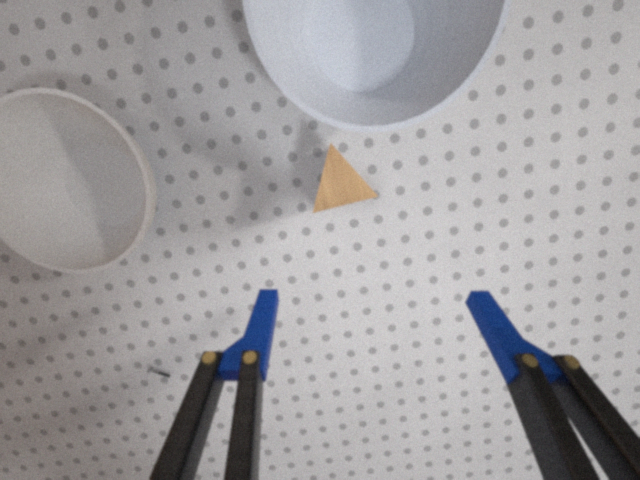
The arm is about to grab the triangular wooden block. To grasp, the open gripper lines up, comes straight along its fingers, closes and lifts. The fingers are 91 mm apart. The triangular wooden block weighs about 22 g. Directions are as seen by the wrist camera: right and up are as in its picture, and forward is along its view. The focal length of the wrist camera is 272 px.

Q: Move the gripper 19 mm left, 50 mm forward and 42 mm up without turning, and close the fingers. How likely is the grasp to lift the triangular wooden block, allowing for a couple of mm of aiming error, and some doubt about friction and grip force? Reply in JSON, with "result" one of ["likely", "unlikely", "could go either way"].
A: {"result": "could go either way"}
